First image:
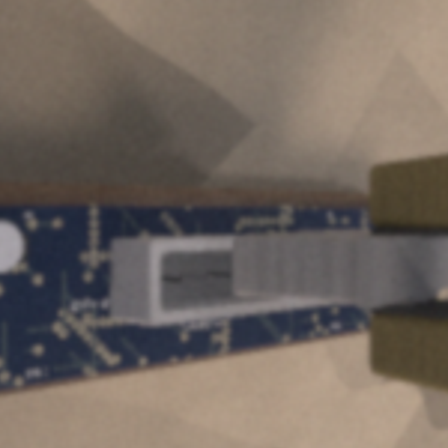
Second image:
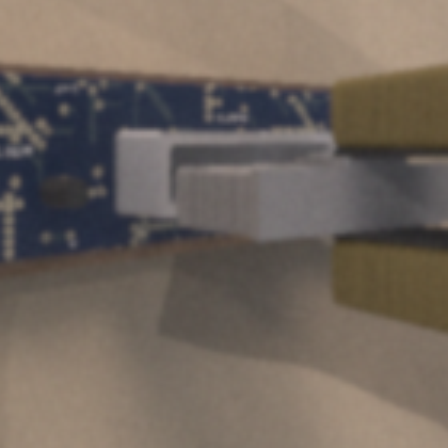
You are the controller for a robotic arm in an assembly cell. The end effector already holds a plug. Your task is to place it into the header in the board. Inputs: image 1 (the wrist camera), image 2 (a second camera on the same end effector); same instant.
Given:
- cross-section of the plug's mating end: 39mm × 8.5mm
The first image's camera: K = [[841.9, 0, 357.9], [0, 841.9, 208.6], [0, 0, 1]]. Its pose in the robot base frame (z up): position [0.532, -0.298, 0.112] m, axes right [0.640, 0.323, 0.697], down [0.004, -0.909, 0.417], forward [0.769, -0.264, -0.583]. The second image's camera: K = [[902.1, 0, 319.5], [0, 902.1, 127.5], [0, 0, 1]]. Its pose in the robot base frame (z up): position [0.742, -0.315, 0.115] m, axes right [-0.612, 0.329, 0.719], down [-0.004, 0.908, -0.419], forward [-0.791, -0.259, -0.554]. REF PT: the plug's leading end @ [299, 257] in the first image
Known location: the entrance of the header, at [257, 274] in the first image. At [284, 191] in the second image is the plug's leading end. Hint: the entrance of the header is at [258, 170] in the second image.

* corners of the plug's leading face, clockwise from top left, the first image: [232, 235], [352, 229], [351, 275], [231, 295]
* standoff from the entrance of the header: 0.0075 m
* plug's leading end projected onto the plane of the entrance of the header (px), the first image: [267, 256]
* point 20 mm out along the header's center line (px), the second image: [357, 173]
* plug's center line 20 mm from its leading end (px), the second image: [367, 196]
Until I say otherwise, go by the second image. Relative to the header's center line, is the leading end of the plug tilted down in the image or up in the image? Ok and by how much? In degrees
0°
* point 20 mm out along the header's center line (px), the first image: [348, 281]
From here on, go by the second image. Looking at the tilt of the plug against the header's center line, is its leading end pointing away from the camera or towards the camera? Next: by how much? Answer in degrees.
away, 14°
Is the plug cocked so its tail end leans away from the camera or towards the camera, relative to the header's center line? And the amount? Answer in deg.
towards, 14°
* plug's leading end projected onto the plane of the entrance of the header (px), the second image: [249, 189]
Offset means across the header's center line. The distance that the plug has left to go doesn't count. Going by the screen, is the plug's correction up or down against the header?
The correction is up on the screen.
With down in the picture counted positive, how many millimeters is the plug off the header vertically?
3.2 mm
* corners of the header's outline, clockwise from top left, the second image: [170, 144], [330, 142], [330, 191], [169, 205]
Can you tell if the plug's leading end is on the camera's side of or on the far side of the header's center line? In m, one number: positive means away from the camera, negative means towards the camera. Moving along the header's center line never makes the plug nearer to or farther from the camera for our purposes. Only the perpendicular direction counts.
-0.0021
